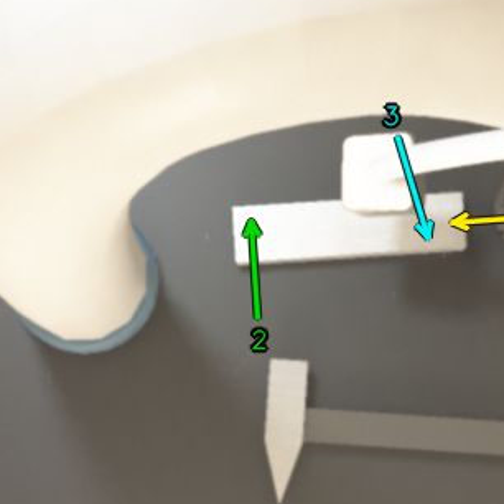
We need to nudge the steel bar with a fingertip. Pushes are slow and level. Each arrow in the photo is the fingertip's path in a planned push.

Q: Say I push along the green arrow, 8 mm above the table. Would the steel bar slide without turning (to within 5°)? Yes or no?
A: No
